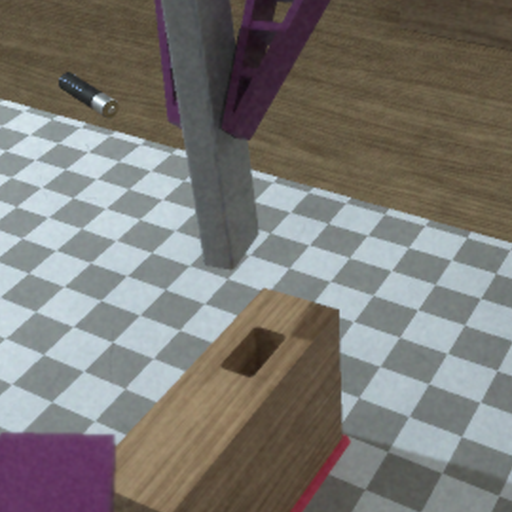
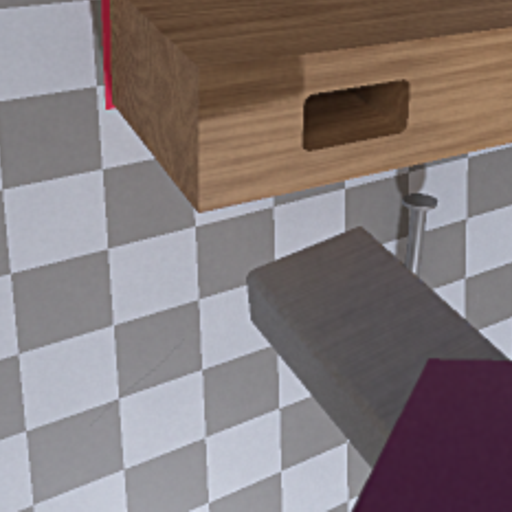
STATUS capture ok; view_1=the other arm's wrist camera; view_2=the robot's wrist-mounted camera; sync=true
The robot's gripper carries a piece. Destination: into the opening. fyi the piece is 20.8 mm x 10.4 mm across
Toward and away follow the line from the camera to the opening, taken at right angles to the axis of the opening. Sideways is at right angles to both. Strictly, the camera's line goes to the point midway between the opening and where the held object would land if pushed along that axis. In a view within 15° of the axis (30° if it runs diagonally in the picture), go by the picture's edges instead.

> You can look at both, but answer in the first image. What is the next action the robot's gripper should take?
Swing the piece's tail end 2.4° right, pivoting on its leading end. Twist it 7.0° clockwise, as seen from its tail end. Shift the piece 4 mm right and 25 mm toward the camera. Then slide it straight in.
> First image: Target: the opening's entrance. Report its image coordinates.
[253, 351]
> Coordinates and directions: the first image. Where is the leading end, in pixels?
[231, 248]
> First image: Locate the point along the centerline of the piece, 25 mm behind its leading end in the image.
[222, 179]
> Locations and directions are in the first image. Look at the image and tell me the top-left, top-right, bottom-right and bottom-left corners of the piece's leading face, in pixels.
[230, 227], [260, 231], [233, 270], [202, 265]
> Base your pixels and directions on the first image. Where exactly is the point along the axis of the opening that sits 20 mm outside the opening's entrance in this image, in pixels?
[249, 296]
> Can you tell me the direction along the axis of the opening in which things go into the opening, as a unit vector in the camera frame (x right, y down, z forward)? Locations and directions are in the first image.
[0.10, 0.85, 0.51]
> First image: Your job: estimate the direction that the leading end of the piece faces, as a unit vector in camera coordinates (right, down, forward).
[0.15, 0.83, 0.53]
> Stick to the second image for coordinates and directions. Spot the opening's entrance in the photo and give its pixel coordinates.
[358, 114]
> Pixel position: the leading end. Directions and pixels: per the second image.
[309, 273]
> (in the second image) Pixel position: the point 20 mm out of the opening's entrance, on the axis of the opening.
[411, 156]
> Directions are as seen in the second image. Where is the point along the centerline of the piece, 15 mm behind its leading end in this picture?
[355, 321]
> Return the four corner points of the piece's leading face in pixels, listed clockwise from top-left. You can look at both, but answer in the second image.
[245, 272], [364, 223], [367, 274], [251, 326]
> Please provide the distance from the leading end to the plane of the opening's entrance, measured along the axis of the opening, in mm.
21
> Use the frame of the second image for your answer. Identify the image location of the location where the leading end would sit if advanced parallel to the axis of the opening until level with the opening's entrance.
[260, 217]
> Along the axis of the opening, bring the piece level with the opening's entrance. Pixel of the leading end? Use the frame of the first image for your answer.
[236, 302]
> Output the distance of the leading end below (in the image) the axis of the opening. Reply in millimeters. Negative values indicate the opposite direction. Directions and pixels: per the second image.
25
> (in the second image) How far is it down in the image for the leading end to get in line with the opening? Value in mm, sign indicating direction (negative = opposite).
-25
